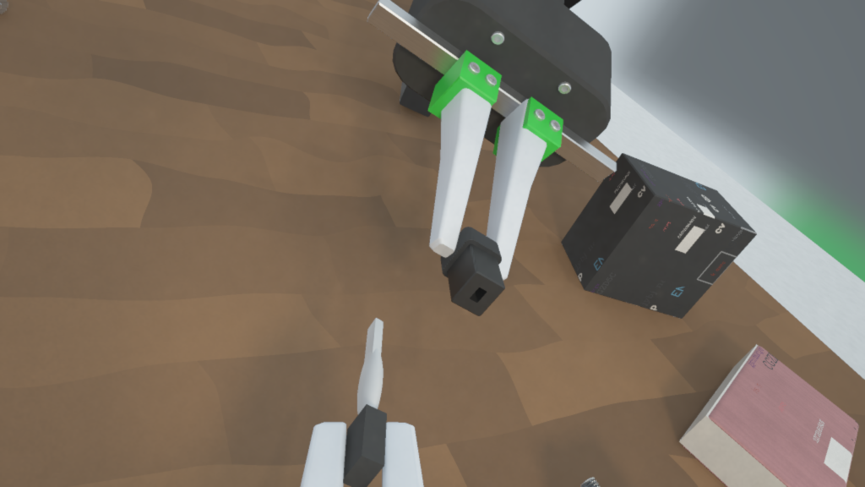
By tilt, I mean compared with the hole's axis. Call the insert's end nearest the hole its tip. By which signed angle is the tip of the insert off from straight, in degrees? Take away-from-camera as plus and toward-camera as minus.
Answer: +4°

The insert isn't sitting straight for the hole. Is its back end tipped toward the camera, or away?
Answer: Toward

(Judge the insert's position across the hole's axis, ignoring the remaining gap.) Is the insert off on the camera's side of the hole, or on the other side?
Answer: the camera's side

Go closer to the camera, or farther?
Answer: Farther.

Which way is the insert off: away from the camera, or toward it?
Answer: toward

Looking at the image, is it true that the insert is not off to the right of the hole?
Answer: Yes

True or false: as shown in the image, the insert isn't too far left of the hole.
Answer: False

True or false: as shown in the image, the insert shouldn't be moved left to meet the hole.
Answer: True

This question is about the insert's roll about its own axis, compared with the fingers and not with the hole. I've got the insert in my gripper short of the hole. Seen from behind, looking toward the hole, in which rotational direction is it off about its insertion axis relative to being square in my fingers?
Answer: Clockwise
